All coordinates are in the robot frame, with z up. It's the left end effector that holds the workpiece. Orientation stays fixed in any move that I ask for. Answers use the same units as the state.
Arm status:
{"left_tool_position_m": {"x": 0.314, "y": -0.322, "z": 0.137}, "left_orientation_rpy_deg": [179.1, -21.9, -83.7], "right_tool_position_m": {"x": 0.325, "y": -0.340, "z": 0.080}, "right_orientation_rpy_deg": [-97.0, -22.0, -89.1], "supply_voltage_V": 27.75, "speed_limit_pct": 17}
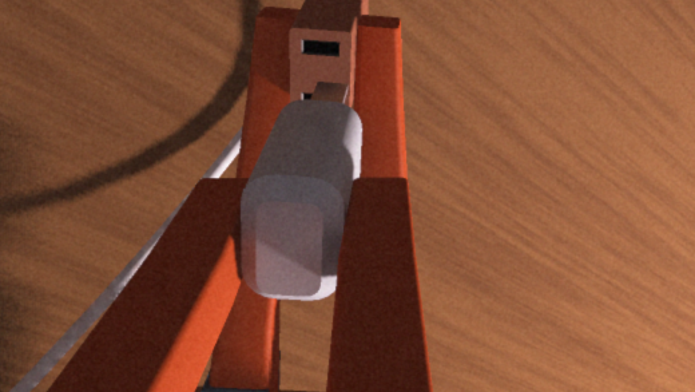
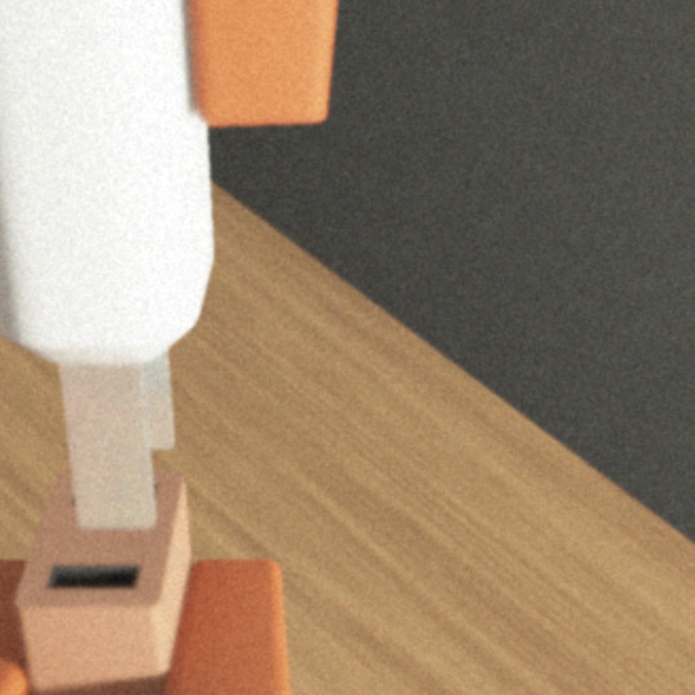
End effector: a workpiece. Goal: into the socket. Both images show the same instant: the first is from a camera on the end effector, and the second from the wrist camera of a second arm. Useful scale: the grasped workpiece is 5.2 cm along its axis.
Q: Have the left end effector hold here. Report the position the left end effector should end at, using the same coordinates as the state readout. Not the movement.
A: {"x": 0.314, "y": -0.322, "z": 0.137}
